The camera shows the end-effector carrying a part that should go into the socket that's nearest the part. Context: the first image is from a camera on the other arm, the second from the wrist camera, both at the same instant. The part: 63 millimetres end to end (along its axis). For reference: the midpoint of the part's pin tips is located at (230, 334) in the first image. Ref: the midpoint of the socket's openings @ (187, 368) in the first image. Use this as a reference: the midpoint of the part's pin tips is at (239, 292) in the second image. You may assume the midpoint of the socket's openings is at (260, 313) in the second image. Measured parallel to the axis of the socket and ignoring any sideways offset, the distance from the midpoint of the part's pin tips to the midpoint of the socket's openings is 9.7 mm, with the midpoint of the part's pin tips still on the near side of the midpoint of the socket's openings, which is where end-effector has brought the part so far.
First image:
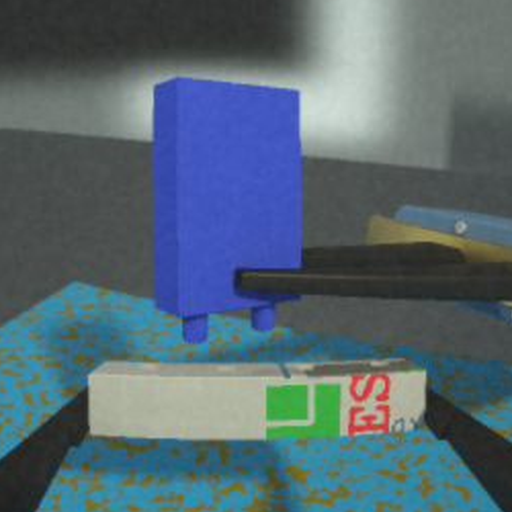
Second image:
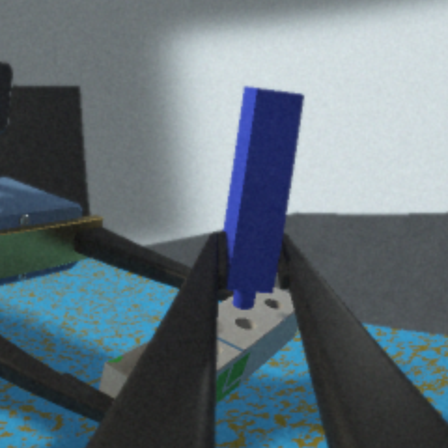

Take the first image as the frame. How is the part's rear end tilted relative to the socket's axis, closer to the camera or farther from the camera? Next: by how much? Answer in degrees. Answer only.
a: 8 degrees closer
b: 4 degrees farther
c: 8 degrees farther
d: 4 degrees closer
a
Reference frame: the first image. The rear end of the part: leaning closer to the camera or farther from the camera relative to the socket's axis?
closer
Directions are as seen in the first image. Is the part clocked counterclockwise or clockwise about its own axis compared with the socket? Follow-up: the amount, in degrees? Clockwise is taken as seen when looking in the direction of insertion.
counterclockwise, 33 degrees
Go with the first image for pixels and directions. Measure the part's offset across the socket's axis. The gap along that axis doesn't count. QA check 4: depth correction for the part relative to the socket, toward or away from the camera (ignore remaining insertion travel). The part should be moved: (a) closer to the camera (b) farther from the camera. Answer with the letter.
b
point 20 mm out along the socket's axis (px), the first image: (187, 293)
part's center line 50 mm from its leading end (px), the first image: (229, 138)
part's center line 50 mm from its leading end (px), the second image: (264, 133)
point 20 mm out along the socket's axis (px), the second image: (277, 260)
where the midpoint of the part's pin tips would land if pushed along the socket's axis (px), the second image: (231, 318)
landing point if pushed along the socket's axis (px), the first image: (230, 371)
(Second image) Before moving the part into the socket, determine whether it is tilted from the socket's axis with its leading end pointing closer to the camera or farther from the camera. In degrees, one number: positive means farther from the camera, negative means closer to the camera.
-3
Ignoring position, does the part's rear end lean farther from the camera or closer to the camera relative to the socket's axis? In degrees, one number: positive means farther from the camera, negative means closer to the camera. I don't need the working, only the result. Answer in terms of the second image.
3
